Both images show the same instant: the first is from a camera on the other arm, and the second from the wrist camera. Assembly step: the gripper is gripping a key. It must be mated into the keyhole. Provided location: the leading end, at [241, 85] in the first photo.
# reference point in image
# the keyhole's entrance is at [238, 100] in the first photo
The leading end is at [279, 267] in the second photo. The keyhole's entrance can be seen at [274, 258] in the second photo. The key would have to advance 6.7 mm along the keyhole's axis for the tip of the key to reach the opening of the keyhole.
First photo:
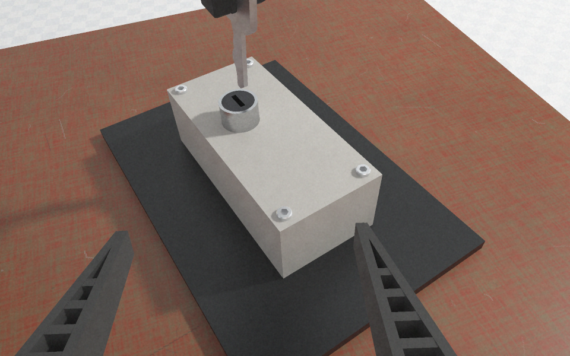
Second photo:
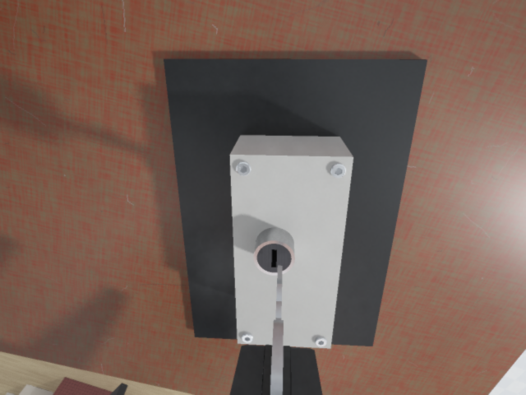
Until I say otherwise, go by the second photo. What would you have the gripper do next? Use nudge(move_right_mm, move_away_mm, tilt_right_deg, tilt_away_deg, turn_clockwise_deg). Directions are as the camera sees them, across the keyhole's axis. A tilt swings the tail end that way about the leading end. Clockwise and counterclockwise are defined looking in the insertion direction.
nudge(-2.5, 0.2, 0, -7, 0)
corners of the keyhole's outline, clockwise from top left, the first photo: [230, 96], [235, 94], [245, 105], [240, 107]
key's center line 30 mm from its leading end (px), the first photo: [237, 25]
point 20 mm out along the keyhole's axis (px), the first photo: [232, 61]
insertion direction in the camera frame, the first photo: [0.03, 0.66, 0.75]
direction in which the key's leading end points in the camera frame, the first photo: [-0.03, 0.58, 0.81]
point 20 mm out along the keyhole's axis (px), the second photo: [272, 290]
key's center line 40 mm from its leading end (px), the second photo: [277, 363]
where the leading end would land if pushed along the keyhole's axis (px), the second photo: [280, 258]
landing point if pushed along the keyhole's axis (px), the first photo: [242, 98]
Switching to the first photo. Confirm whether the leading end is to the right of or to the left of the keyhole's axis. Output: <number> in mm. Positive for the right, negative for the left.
2.2
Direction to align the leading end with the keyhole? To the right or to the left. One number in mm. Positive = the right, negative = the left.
-2.2
